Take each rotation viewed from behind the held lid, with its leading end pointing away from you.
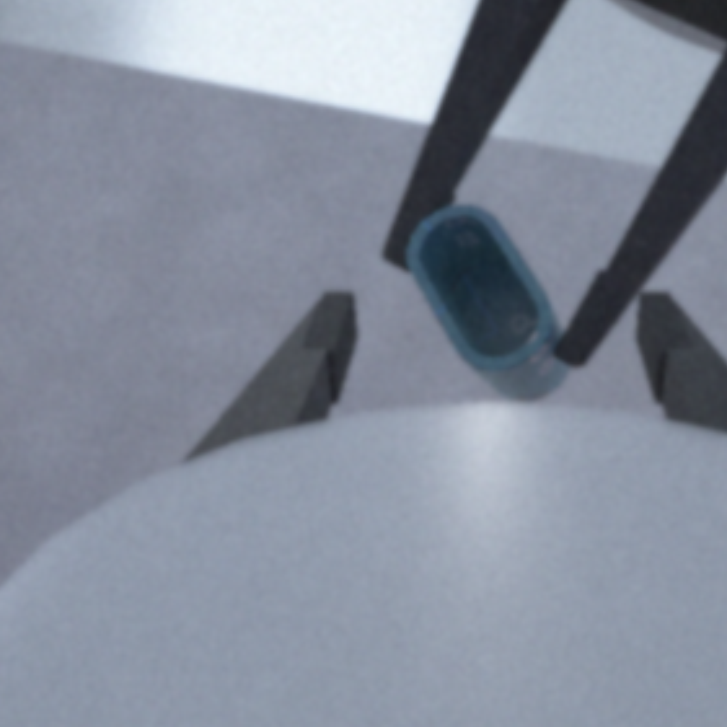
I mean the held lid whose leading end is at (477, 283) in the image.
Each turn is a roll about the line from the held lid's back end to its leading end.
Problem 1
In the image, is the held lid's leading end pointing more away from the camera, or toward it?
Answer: toward
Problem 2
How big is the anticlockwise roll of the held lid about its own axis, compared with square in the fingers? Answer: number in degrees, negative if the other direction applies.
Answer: 28.1
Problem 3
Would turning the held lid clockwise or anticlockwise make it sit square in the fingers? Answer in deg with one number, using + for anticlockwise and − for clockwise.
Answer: -28.1
